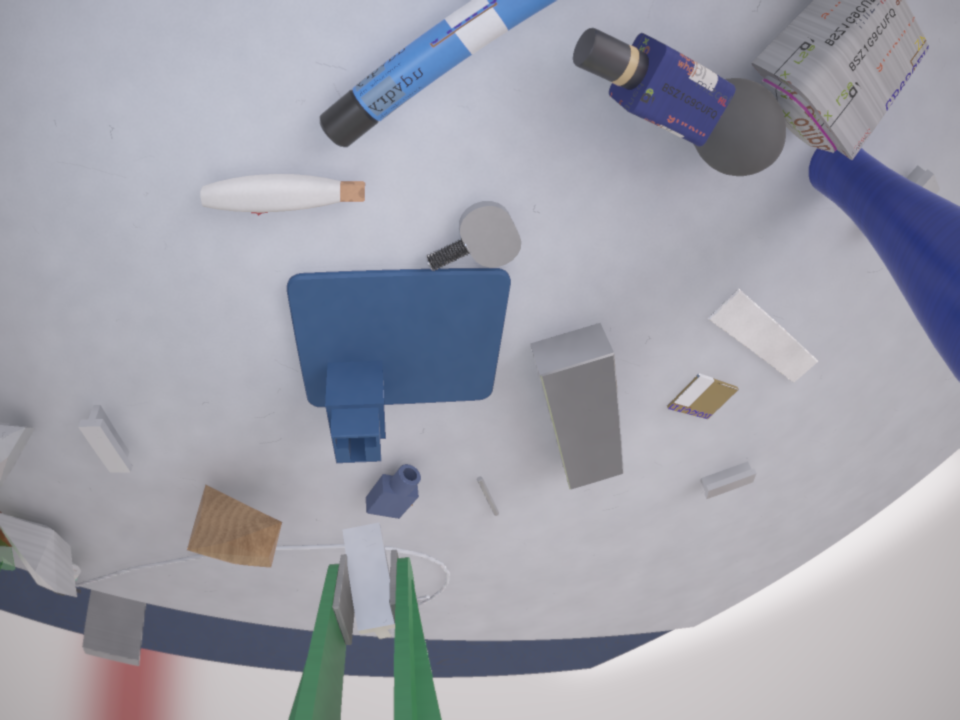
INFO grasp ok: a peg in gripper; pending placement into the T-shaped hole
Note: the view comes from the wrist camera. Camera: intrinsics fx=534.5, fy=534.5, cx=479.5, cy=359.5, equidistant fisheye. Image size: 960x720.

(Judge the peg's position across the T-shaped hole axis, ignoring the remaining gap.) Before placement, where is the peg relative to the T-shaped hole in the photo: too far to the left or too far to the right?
It's too far to the right.
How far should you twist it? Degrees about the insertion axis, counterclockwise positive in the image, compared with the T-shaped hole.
-7
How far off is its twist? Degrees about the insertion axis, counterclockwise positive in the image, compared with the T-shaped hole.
+7
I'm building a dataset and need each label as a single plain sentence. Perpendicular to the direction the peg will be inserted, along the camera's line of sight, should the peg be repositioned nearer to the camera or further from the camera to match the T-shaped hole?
It should be repositioned nearer to the camera.
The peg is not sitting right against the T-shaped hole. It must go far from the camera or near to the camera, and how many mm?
Near to the camera, by 9 mm.
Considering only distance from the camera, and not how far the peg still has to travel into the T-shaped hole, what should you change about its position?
Move it closer to the camera
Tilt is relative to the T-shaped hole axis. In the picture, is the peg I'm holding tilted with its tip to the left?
Yes
